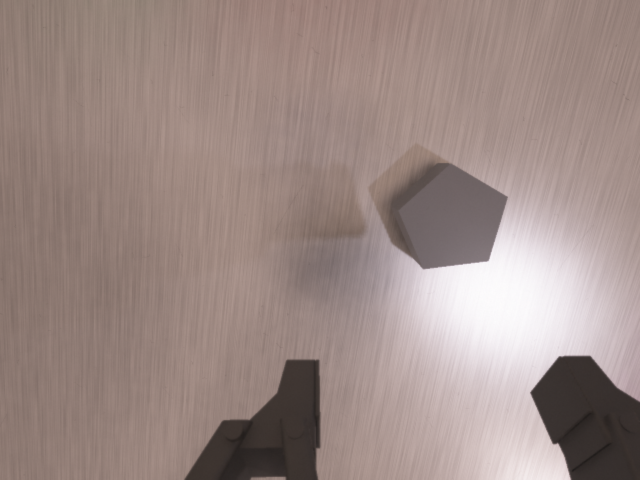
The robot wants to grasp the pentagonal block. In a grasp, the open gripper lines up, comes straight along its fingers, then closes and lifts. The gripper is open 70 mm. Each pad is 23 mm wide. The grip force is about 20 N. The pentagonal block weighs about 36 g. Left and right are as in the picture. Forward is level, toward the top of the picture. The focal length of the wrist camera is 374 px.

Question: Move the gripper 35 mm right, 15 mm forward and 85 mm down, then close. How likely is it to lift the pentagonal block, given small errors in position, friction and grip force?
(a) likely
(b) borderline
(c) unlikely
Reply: b

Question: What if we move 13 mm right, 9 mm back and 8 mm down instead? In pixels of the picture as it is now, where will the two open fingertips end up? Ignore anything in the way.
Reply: [358, 388] and [563, 385]

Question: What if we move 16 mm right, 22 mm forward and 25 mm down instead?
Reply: [363, 284] and [554, 281]

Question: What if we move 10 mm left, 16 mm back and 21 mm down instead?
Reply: [293, 384] and [478, 382]

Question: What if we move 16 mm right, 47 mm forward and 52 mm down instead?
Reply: [356, 207] and [520, 206]

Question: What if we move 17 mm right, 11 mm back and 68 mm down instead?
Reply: [352, 319] and [492, 317]

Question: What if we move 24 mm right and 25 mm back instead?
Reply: [392, 446] and [605, 442]

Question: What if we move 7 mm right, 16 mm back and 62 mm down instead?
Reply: [332, 334] and [476, 332]
